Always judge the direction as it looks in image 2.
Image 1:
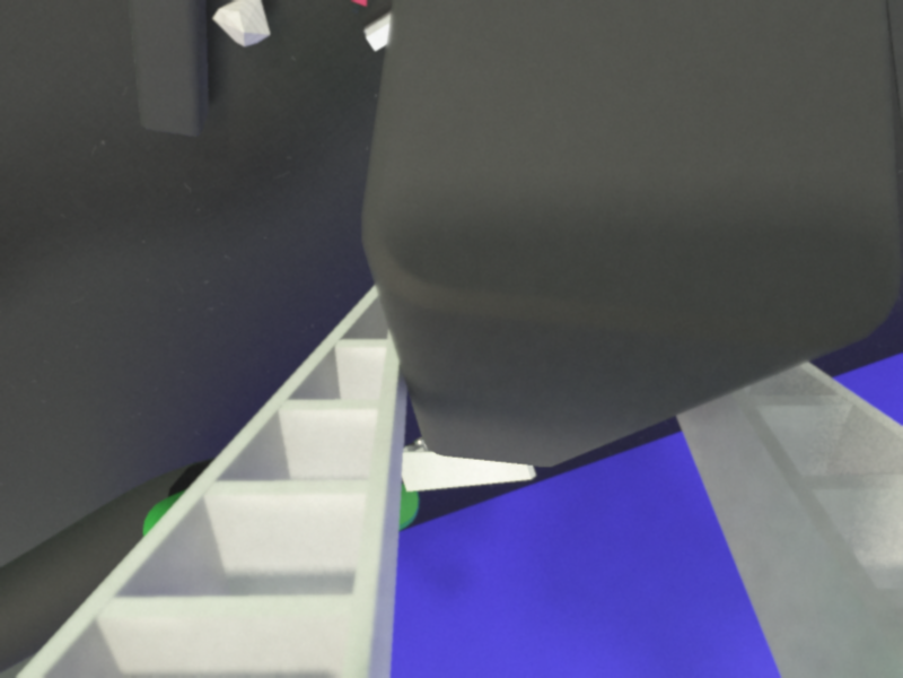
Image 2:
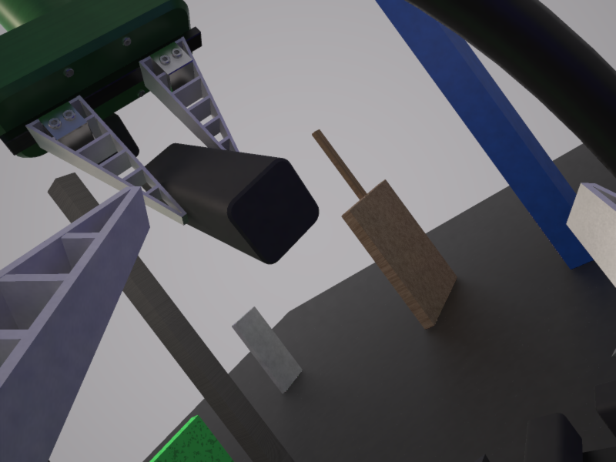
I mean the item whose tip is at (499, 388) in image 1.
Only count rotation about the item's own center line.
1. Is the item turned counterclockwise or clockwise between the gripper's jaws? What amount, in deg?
6° counterclockwise
